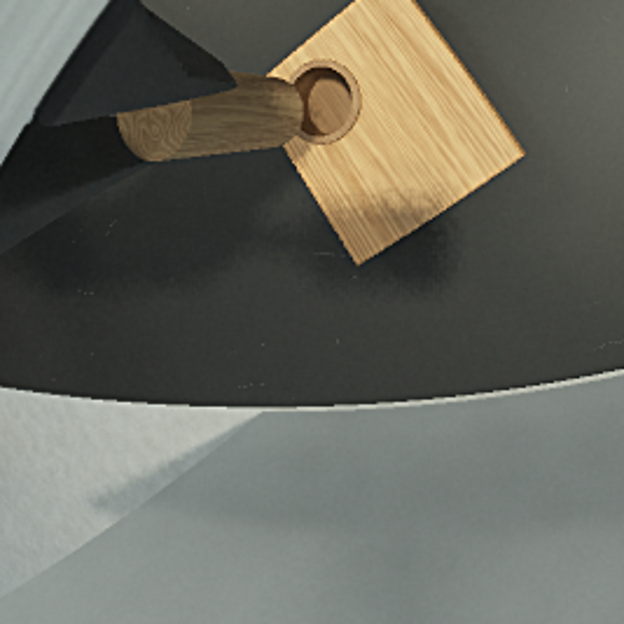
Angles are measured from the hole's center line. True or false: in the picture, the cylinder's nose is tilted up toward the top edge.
True
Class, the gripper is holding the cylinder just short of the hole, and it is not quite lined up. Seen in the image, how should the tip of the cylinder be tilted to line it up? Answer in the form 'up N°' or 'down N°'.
down 2°
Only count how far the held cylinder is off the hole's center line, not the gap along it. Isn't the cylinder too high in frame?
No
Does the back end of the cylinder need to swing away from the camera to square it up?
Yes
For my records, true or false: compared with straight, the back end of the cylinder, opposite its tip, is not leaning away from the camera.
True
